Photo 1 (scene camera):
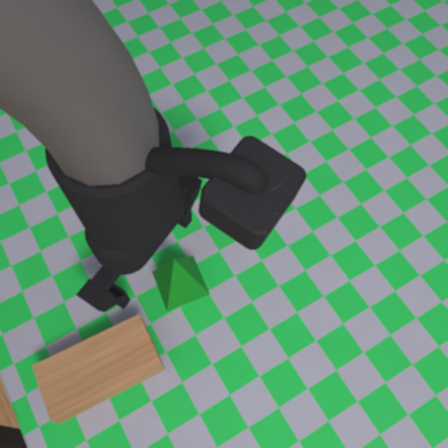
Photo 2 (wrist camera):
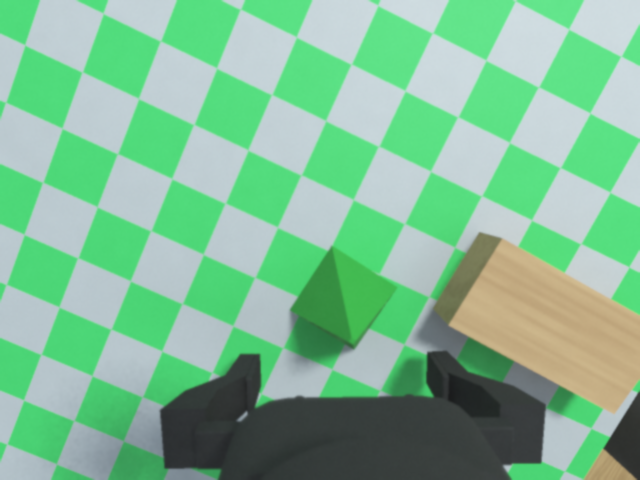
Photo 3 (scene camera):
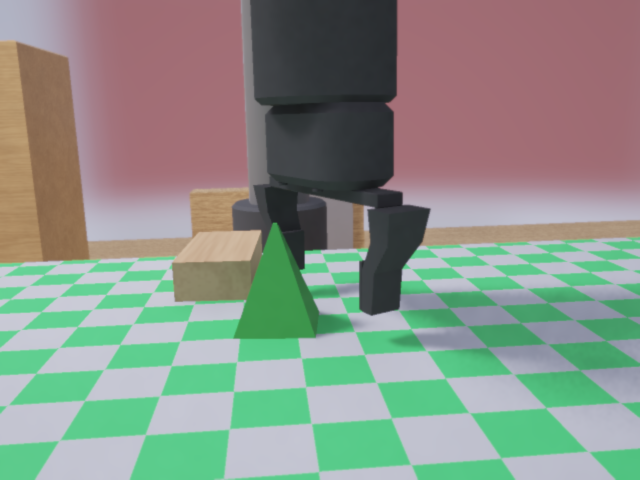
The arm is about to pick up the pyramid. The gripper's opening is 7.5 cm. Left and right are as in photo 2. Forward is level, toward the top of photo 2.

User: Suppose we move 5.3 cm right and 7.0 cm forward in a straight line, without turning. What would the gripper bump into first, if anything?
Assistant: The wooden block
